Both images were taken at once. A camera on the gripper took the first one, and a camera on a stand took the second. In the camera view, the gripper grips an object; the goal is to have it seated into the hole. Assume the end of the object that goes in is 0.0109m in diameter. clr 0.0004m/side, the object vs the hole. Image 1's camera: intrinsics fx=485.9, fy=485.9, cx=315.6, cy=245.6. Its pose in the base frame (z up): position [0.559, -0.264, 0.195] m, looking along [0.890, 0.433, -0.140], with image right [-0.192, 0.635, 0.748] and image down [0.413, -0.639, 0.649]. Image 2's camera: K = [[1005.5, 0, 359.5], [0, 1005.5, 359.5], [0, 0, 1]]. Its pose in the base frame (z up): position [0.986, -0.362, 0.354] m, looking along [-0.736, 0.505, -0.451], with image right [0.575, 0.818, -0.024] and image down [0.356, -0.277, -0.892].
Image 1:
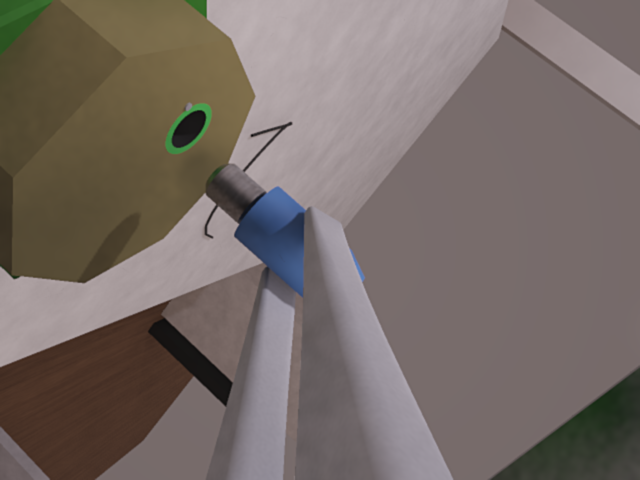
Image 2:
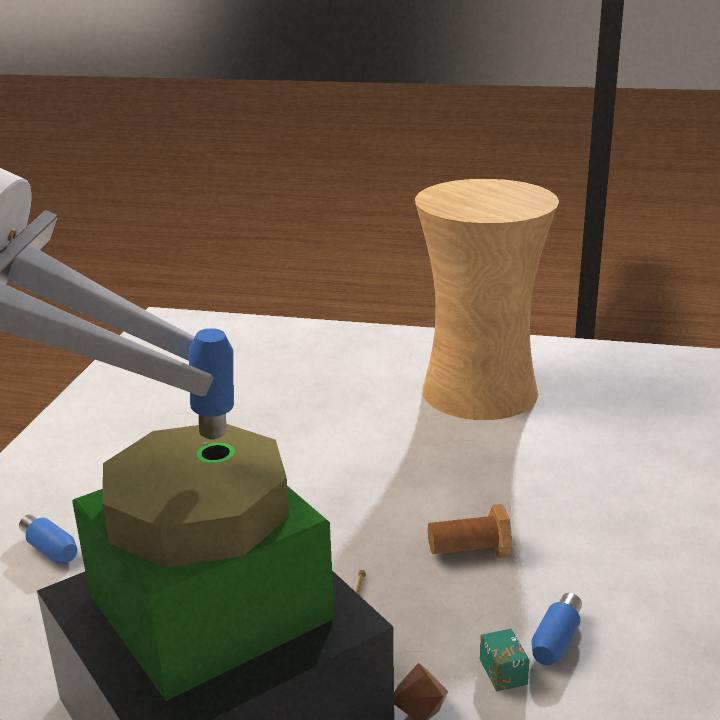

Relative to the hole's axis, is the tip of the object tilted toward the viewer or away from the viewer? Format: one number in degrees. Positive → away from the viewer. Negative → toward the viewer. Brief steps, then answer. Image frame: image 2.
Tip at (212, 434)
30 mm back along its center line: (211, 369)
If it were straight, that would be at (205, 367)
The difference has a component of 2.4 px toward the viewer
At about 1.16 px/mm, that's 2.4 / 1.16 = 2.1 mm
Its rear end leans asin(2.1 / 30) = 4° that way, so its tip points away from the viewer
Final answer: +4
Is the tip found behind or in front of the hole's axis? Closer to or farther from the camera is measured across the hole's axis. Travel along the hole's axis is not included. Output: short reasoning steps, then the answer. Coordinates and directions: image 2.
Image 2: tip at (212, 434), hole at (215, 452)
Image 1: tip at (216, 175), hole at (189, 129)
Let g be the gap along the axis, d the offset away from image 2's camera, and s the offset to the right in image 2
s ≈ -0.4 mm
In image 2 it looks 7.5 mm out along the axis: 0.85 g + 0.52 d = 7.5
In image 1 it looks 12.1 mm out along the axis: 0.89 g - 0.29 d + 0.36 s = 12.1
Solving: g = 12.0 mm, d = -5.3 mm
Final answer: in front
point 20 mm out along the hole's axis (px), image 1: (247, 179)
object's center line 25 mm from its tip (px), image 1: (289, 240)
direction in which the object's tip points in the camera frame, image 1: [-0.75, -0.66, 0.04]
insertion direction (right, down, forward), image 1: [-0.75, -0.65, 0.14]
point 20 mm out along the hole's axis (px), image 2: (211, 410)
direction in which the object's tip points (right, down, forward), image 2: [-0.06, 0.87, 0.50]
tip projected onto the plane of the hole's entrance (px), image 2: (215, 459)
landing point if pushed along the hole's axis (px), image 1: (182, 146)
